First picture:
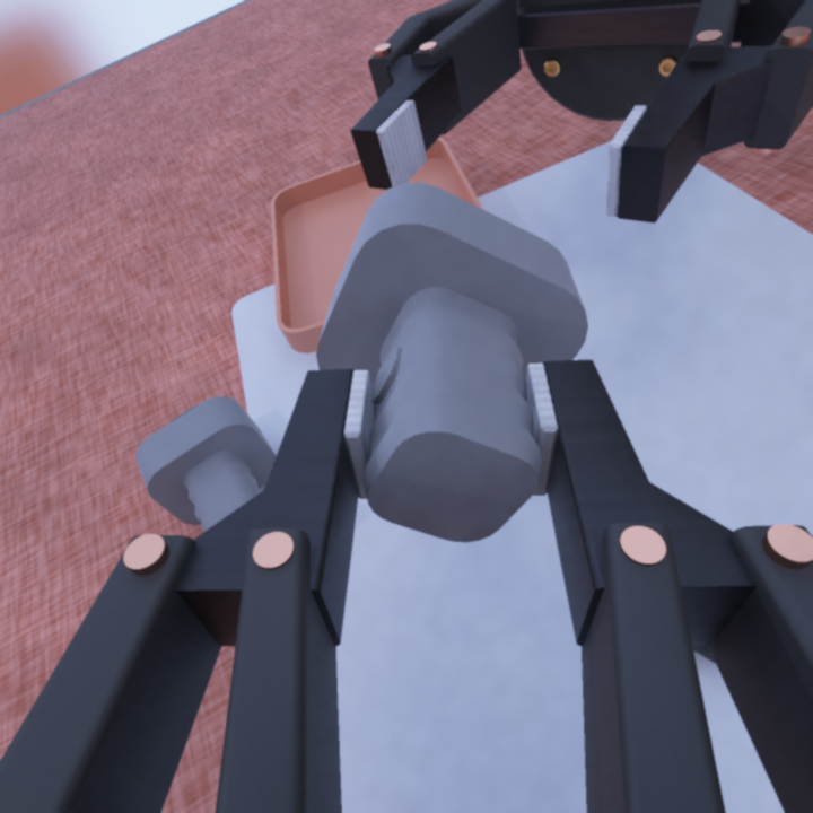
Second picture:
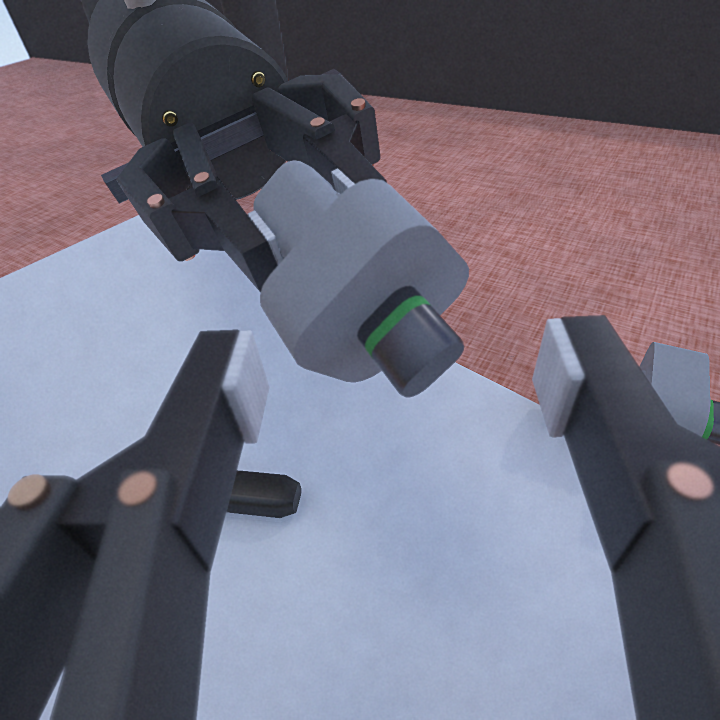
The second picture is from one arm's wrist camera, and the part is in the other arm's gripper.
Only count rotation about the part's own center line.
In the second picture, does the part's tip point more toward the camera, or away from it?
Toward

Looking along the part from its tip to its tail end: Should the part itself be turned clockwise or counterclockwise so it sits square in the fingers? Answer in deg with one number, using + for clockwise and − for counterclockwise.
+29

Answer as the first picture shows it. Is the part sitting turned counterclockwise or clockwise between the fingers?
Clockwise

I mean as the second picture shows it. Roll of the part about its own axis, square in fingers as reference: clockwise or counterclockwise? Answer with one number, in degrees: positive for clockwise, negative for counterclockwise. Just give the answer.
-29
